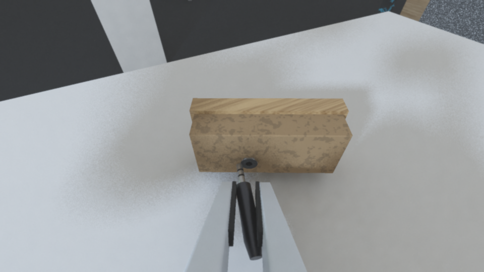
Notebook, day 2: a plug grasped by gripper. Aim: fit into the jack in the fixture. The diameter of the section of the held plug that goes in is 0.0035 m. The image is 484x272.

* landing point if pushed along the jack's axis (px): (239, 163)
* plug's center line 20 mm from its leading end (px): (244, 196)
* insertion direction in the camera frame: [0.02, -0.73, 0.68]

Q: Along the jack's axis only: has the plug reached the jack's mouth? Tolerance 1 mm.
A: yes
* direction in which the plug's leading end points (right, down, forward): [-0.15, -0.72, 0.68]
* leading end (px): (239, 164)
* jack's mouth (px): (249, 163)

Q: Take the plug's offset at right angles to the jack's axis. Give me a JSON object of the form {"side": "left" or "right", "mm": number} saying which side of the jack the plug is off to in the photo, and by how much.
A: {"side": "left", "mm": 5.6}

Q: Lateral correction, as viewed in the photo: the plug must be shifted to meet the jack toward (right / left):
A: Right
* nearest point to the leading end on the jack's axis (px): (249, 164)
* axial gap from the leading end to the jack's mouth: 0.4 mm

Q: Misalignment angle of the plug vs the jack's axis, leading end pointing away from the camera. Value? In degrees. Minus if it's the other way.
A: 0
